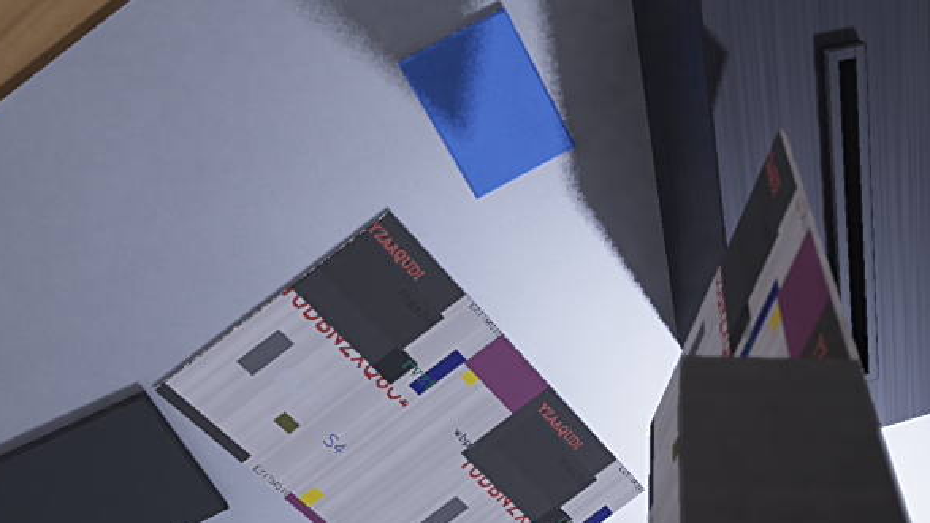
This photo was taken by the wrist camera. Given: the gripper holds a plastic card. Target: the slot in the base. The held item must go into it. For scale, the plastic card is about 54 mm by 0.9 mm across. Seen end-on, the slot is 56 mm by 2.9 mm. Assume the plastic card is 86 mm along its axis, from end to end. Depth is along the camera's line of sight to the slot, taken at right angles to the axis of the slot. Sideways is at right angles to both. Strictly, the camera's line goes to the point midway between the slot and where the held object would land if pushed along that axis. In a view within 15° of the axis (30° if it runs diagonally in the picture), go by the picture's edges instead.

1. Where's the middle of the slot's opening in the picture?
(854, 229)

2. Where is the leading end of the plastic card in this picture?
(712, 287)

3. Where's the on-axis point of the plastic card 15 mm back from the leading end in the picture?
(717, 338)

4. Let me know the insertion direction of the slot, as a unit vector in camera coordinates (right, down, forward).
[-0.27, -0.39, 0.88]

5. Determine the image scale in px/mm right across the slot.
6.3

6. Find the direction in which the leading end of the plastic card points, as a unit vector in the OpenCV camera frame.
[0.02, -0.42, 0.91]

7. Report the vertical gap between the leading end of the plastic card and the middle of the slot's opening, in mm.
4 mm

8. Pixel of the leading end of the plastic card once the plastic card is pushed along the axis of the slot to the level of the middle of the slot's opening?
(704, 277)

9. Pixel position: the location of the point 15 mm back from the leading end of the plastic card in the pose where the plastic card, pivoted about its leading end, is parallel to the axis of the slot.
(747, 333)

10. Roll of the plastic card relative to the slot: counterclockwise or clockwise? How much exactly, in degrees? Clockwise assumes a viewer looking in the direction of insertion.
Clockwise, 27°
